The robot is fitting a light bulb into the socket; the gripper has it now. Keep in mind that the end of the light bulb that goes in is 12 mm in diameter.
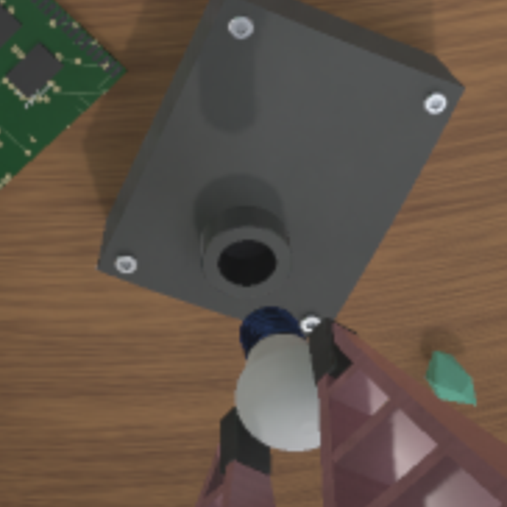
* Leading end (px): (268, 330)
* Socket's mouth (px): (247, 263)
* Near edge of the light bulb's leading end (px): (264, 306)
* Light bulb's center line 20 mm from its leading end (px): (289, 382)
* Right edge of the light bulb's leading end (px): (297, 324)
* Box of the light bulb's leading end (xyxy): [238, 305, 297, 353]
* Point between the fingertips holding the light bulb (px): (287, 379)
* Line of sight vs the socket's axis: 33°
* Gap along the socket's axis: 25.1 mm
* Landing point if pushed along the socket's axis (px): (258, 263)

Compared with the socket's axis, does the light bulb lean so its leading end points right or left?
Left

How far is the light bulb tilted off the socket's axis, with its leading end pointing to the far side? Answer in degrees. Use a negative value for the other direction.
8

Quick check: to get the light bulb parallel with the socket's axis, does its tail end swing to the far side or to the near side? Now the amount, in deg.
Far side, 8°
